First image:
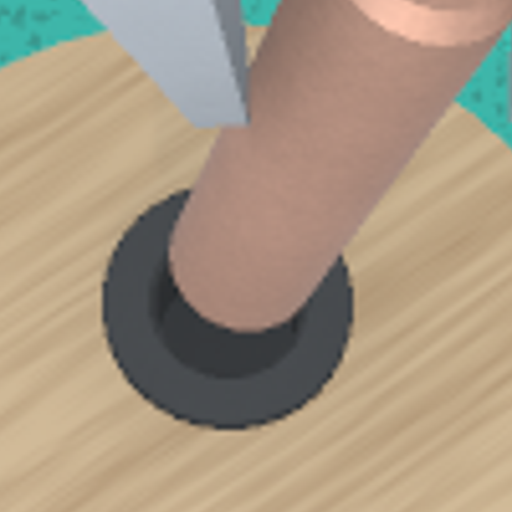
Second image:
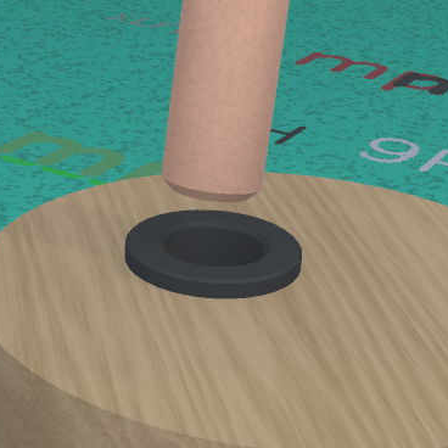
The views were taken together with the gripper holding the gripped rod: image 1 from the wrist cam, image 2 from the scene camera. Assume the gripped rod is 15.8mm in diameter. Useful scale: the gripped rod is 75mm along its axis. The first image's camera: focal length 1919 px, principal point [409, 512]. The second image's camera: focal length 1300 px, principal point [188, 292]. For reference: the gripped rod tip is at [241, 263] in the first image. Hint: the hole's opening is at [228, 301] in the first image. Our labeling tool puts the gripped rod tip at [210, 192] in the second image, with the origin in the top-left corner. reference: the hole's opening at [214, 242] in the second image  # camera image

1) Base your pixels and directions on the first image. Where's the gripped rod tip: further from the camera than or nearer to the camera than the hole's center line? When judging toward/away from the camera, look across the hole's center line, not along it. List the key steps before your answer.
The first image: tip at [241, 263], hole at [228, 301]
The second image: tip at [210, 192], hole at [214, 242]
Let g be the gap along the axis, d the offset away from the first image's camera, and s the offset to the right in the first image
s ≈ 1.1 mm
In the first image it looks 4.1 mm out along the axis: 0.3 g + 0.95 d - 0.01 s = 4.1
In the second image it looks 7.9 mm out along the axis: 0.92 g + 0.17 d + 0.36 s = 7.9
Solving: g = 7.8 mm, d = 1.9 mm
=> Further

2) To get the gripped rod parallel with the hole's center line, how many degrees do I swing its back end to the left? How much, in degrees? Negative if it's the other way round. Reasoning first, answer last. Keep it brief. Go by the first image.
Tip at [241, 263]
50 mm back along its center line: [353, 74]
If it were straight, that would be at [254, 69]
The difference has a component of 98.9 px to the right
At about 12.22 px/mm, that's 98.9 / 12.22 = 8.1 mm
Its back end leans asin(8.1 / 50) = 9° that way, so its tip points to the left
=> 9

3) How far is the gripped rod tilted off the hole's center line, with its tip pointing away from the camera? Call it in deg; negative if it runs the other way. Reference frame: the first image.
-1
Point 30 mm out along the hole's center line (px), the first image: [233, 207]
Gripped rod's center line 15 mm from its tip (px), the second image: [223, 96]
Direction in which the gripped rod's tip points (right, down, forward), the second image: [-0.13, 0.95, 0.30]
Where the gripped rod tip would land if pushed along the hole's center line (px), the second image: [206, 237]
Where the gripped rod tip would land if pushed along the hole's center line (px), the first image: [239, 286]

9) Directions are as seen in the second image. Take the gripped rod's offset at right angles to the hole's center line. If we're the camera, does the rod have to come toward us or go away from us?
toward us

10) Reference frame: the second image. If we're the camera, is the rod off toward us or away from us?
away from us
